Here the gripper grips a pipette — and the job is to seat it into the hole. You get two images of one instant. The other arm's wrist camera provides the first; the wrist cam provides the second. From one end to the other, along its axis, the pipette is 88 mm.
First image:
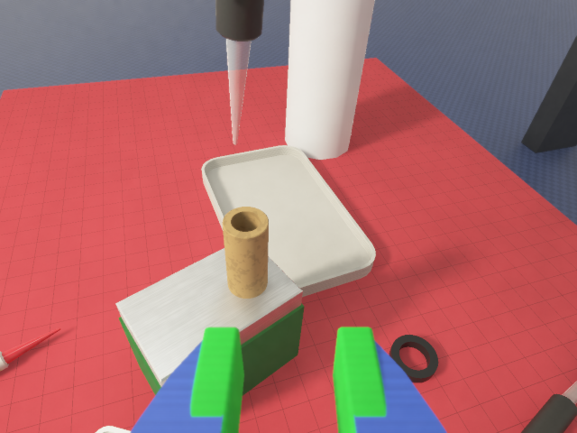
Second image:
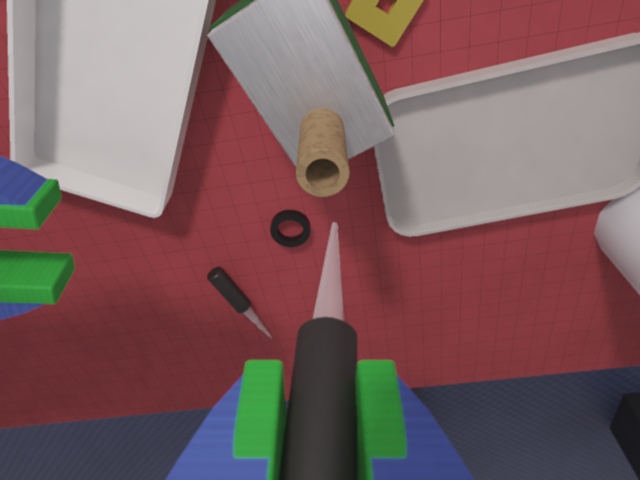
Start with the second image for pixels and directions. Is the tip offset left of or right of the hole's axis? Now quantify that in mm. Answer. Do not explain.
3.8 mm right
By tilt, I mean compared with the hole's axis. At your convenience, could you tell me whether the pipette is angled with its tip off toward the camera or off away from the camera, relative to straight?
Toward
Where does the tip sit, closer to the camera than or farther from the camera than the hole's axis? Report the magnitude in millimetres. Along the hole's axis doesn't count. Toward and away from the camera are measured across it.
2.9 mm closer
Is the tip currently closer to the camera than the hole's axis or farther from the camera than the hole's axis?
Closer
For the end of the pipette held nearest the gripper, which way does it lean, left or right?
left
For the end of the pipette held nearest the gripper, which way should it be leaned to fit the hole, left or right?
right
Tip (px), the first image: (235, 143)
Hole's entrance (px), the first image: (245, 221)
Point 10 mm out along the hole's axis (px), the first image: (245, 205)
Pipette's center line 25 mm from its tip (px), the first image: (237, 86)
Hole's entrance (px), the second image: (322, 174)
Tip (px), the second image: (334, 224)
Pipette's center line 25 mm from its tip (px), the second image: (330, 279)
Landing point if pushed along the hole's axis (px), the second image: (331, 167)
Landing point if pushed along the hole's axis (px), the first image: (238, 216)
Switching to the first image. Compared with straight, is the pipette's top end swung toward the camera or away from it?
The top end is swung toward the camera.
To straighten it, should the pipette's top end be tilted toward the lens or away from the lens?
Away from the lens, 3.6 degrees.
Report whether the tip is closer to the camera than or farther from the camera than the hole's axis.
Farther
